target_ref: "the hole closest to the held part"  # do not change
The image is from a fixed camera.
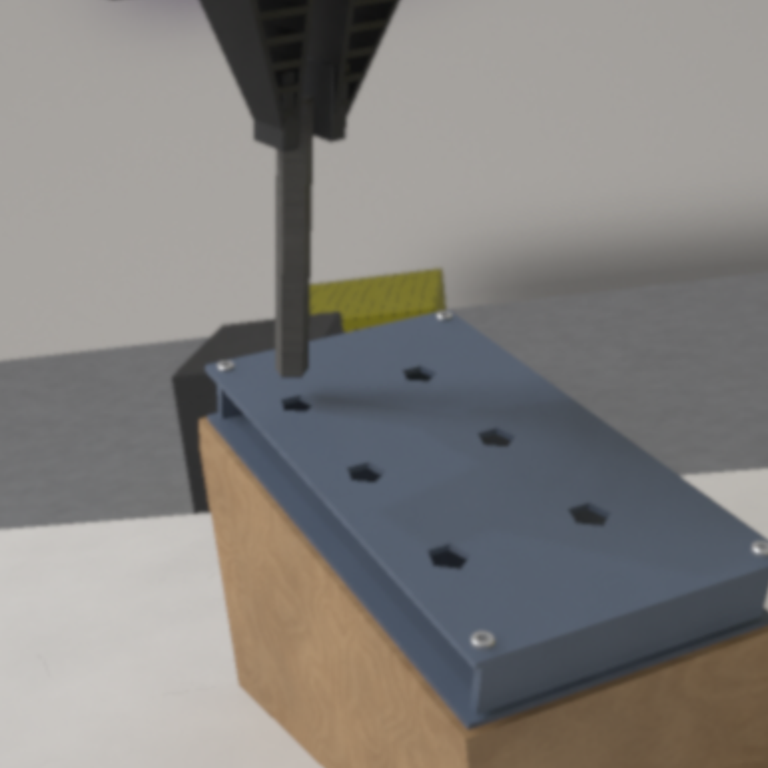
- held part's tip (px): [291, 372]
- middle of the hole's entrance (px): [297, 403]
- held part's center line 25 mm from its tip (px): [292, 300]
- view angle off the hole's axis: 60.4°
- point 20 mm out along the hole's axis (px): [297, 348]
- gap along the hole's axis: 9 mm
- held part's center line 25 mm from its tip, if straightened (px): [291, 301]
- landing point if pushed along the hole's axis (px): [291, 398]
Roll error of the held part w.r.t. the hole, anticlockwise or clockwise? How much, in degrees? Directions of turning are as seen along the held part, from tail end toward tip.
Unclear from this view: probably between 1.0° anticlockwise and 29.0° anticlockwise. A closer look or another angle would help.
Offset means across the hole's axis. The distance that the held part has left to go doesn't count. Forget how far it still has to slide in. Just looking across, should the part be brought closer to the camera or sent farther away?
closer
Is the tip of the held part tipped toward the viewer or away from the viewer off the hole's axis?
toward
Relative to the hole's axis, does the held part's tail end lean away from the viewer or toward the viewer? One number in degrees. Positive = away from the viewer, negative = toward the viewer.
+2.2
